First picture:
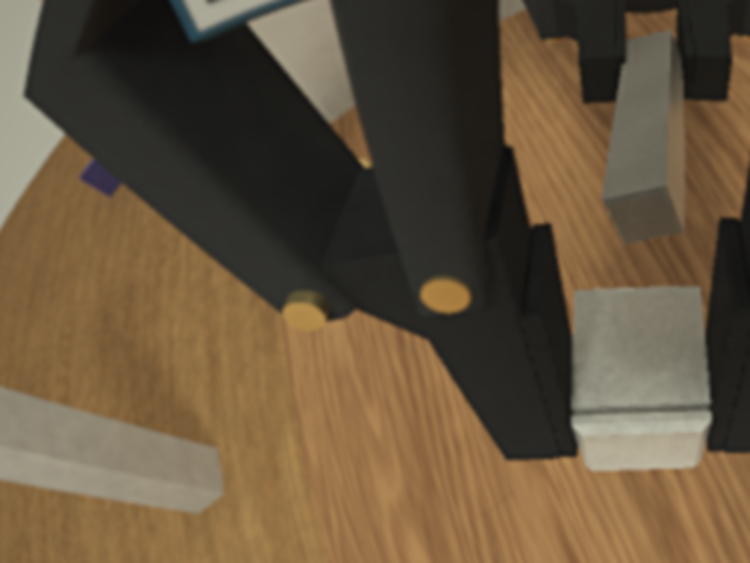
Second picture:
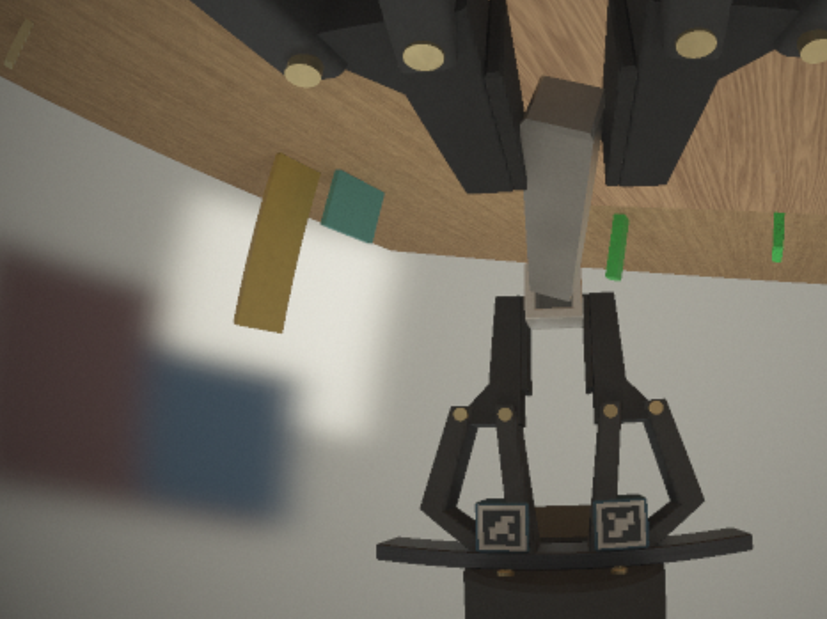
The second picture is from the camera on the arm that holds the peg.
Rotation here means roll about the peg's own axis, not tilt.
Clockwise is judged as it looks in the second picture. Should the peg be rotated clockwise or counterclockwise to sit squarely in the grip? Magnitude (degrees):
17° counterclockwise
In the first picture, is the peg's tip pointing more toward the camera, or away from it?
Toward
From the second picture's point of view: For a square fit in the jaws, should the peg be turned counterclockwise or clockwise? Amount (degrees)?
17° counterclockwise
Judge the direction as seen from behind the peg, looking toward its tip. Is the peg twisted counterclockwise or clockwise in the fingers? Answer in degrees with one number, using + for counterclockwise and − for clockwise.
-17
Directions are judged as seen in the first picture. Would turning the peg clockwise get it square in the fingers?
Yes
